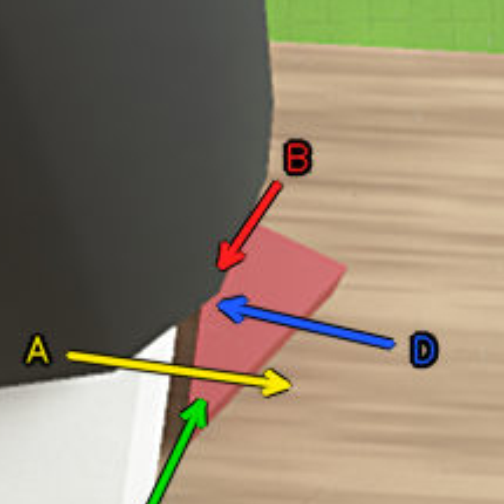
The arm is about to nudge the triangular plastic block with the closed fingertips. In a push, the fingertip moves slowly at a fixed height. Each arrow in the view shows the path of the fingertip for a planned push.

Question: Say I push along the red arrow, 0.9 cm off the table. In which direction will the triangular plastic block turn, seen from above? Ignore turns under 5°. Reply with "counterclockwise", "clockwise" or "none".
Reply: counterclockwise
